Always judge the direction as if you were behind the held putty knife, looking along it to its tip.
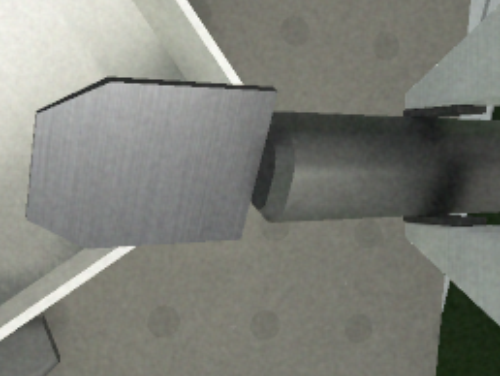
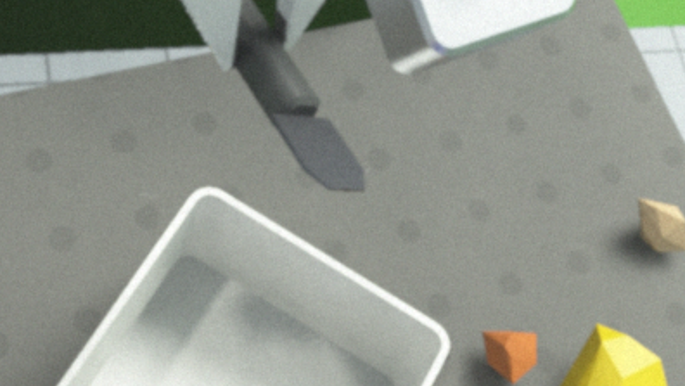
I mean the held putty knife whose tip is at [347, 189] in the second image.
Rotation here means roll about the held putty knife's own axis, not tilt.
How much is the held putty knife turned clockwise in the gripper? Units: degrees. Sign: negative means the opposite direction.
-30
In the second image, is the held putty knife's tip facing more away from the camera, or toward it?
Toward
